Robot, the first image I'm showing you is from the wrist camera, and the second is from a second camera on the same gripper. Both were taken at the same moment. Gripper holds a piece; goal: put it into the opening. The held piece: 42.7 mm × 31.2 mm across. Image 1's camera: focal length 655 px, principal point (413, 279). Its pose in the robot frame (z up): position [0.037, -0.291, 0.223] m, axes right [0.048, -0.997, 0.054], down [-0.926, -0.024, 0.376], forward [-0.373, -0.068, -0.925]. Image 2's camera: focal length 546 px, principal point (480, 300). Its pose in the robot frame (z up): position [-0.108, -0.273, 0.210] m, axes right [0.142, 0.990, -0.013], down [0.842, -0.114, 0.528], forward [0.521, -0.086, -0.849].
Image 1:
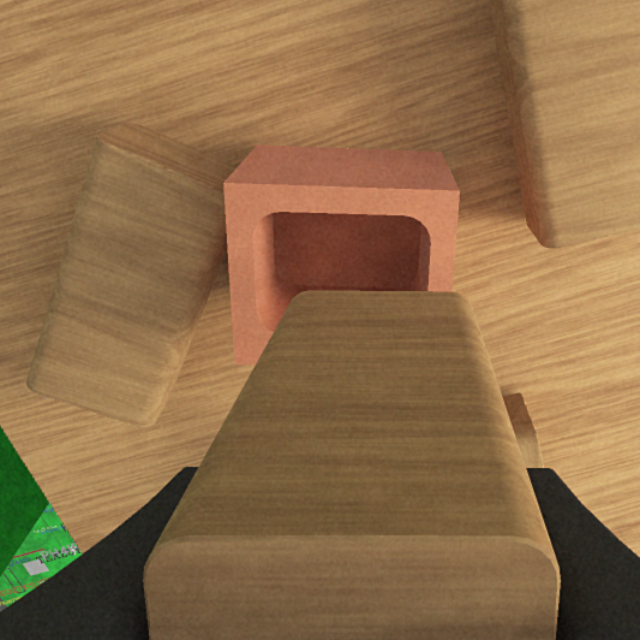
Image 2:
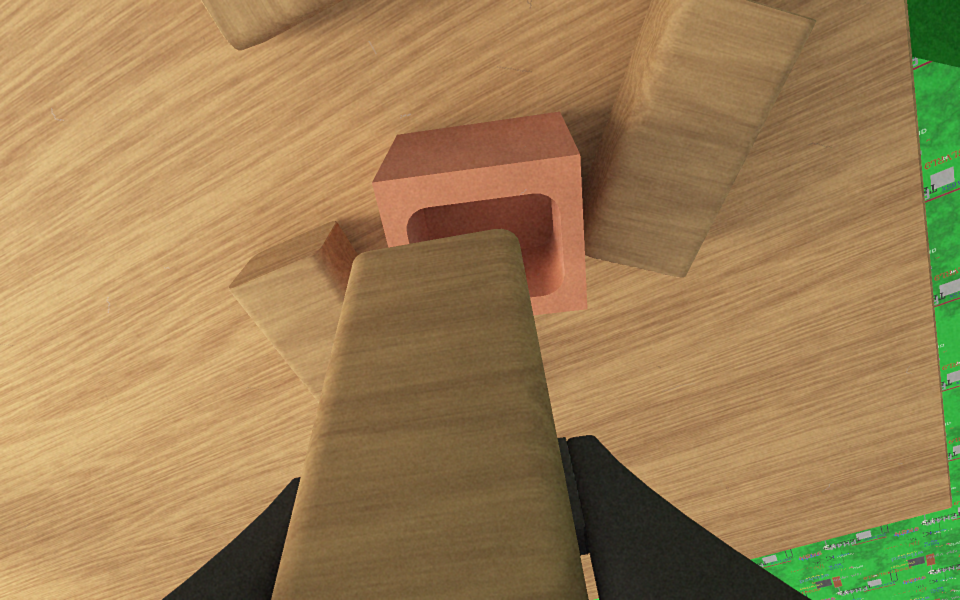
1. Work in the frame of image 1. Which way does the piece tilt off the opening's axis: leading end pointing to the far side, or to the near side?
far side
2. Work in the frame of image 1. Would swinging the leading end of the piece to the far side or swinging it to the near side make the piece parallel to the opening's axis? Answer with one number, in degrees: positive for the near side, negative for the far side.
+7
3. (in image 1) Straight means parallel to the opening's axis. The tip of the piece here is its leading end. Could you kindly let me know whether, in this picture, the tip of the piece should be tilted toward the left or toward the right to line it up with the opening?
The tip should be tilted toward the left.
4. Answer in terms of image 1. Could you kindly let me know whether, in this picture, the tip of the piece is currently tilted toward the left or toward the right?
The tip is tilted toward the right.
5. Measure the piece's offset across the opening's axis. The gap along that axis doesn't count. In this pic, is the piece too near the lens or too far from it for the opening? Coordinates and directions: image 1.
Too far
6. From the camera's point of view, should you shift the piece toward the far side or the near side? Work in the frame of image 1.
The near side
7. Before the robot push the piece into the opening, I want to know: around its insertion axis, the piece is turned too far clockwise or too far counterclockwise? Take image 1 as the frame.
Too far counterclockwise
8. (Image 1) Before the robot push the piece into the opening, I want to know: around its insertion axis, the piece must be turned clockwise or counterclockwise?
Clockwise
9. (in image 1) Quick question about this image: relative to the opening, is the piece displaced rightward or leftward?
It's displaced rightward.
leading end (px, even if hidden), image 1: (380, 354)
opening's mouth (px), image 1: (342, 277)
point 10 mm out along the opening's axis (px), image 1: (340, 291)
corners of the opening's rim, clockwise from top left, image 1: (251, 210), (432, 216), (425, 337), (257, 334)
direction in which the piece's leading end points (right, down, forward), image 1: [-0.01, -0.26, 0.96]
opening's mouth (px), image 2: (487, 253)
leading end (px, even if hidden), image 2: (444, 289)
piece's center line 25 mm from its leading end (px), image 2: (443, 355)
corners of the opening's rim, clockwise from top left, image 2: (401, 210), (558, 190), (566, 293), (424, 309)
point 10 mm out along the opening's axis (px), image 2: (487, 268)
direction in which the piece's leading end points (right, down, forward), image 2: [-0.05, -0.62, 0.79]
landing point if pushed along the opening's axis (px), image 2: (450, 238)
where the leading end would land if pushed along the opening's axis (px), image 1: (379, 300)
